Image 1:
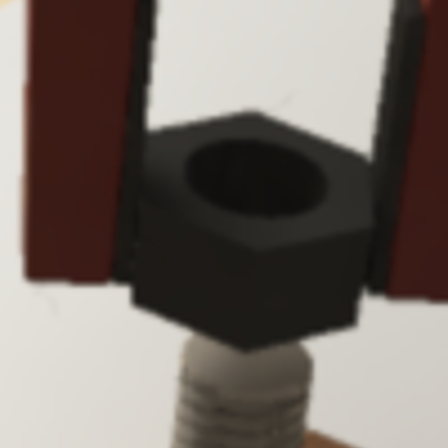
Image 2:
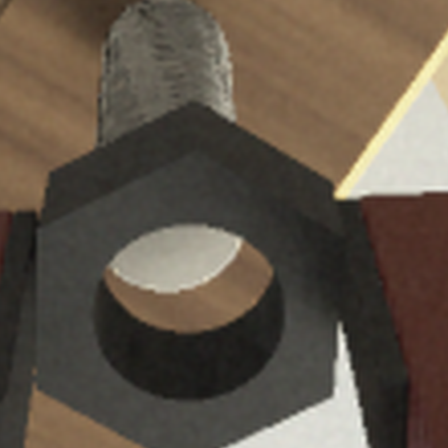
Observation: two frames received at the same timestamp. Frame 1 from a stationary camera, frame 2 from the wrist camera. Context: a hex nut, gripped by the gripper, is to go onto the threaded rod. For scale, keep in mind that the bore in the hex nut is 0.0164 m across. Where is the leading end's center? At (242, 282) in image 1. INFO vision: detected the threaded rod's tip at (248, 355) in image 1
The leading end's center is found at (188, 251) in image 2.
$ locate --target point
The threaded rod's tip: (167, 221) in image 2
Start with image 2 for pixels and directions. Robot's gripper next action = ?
Shift the hex nut 1.9 mm left and 1.4 mm away from the camera. Then guide it straight on.
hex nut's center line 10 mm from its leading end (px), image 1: (252, 206)
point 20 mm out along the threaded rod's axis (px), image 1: (266, 206)
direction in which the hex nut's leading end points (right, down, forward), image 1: [-0.16, 0.73, 0.67]
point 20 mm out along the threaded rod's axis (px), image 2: (168, 308)
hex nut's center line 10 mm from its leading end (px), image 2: (188, 296)
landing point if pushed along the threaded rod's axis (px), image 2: (186, 207)
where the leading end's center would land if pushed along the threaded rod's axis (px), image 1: (232, 361)
